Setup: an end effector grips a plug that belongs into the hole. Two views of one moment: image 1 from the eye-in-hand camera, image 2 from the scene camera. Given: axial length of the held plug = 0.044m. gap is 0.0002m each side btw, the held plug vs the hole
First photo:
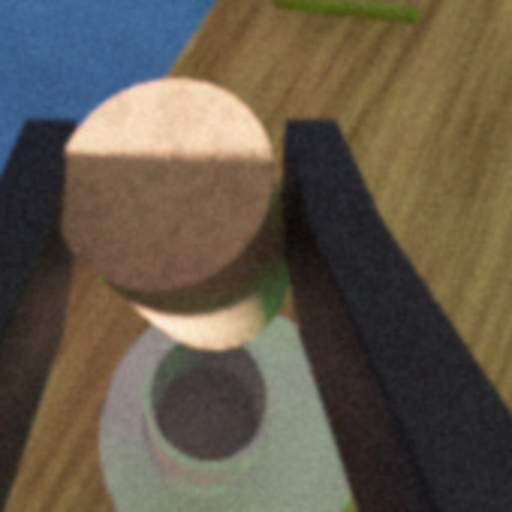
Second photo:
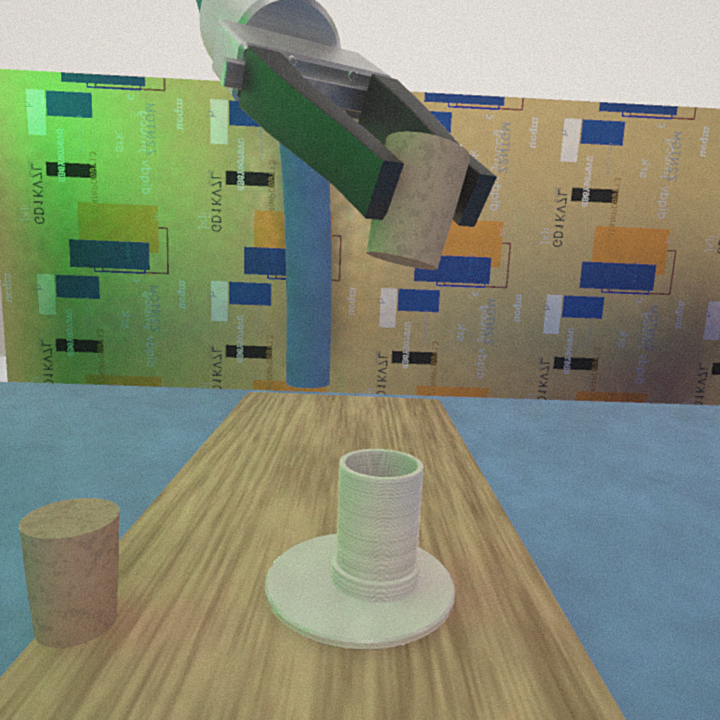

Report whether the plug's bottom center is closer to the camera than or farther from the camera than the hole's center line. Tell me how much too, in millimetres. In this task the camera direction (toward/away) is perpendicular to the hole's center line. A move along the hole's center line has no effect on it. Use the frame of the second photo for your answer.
6.0 mm closer

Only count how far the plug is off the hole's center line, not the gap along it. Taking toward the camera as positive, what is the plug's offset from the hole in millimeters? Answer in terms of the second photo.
6.0 mm

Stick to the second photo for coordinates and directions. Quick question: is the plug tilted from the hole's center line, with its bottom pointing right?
No

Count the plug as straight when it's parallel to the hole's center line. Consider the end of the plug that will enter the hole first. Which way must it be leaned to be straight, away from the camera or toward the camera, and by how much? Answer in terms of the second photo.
Away from the camera, 6°

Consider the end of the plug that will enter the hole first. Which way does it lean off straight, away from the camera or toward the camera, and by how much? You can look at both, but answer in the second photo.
Toward the camera, 6°
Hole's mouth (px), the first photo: (208, 394)
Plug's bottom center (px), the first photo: (215, 269)
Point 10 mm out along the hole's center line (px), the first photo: (209, 387)
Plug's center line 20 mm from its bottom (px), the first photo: (194, 232)
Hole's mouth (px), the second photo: (381, 462)
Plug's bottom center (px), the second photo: (401, 261)
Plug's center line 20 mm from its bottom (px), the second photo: (413, 210)
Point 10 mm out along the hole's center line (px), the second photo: (382, 440)
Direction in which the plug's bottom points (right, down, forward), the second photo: [-0.23, 0.97, 0.08]
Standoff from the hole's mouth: 85.3 mm
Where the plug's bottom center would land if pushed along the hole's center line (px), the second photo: (390, 468)
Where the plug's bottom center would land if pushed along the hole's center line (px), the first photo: (208, 366)
